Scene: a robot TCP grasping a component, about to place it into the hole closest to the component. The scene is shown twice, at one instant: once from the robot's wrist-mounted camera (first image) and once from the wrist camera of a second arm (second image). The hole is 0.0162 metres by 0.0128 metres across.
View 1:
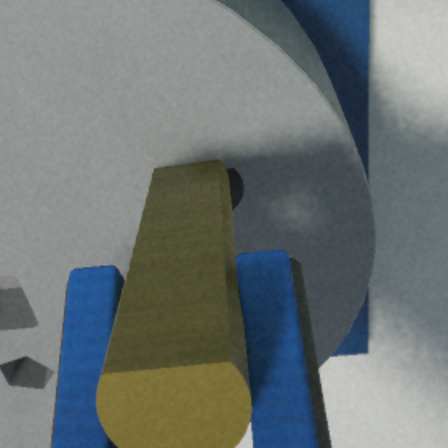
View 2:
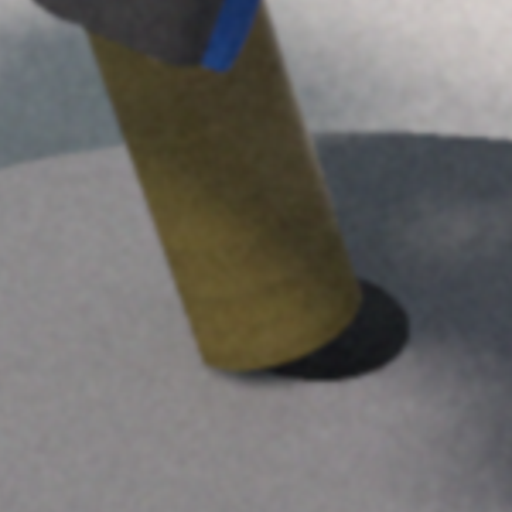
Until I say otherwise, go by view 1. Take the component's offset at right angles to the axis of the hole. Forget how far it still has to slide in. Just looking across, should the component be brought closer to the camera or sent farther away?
farther away
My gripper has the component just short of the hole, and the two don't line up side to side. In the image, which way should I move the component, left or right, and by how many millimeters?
Right, 3 mm
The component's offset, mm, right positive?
-3 mm
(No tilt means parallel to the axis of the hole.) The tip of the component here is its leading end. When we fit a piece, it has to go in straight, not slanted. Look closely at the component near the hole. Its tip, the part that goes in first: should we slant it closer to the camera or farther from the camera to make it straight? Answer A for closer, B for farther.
A
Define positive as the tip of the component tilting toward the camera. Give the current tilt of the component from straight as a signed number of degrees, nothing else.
-20
